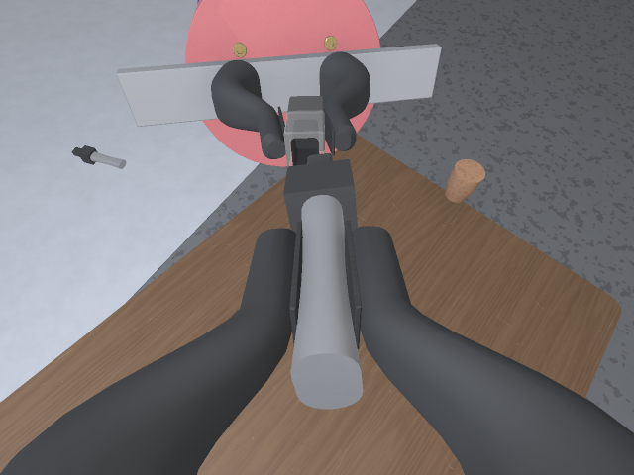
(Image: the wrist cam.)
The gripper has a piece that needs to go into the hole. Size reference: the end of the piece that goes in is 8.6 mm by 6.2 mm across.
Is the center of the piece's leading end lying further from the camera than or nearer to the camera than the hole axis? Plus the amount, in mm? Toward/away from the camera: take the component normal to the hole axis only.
0.0 mm

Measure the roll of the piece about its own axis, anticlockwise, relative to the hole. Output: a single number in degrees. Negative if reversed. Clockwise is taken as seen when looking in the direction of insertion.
6

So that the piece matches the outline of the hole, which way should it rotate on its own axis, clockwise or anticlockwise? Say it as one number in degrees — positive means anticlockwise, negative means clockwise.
-6

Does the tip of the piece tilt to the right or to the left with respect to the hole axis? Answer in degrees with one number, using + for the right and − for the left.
0

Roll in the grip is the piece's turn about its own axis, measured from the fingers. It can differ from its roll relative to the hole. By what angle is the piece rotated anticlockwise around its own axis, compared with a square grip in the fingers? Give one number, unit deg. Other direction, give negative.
6

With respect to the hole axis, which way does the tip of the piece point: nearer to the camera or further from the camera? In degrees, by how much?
8° further

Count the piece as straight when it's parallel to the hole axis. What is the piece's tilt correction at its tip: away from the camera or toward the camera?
The tip needs 8° toward the camera.

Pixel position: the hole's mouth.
[305, 154]

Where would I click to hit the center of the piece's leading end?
[321, 169]

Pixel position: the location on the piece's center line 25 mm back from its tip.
[323, 223]

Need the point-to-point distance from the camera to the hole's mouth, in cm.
9.7 cm

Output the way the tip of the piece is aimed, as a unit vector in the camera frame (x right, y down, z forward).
[-0.02, -0.60, 0.80]

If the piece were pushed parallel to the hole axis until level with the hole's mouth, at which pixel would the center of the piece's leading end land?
[321, 155]
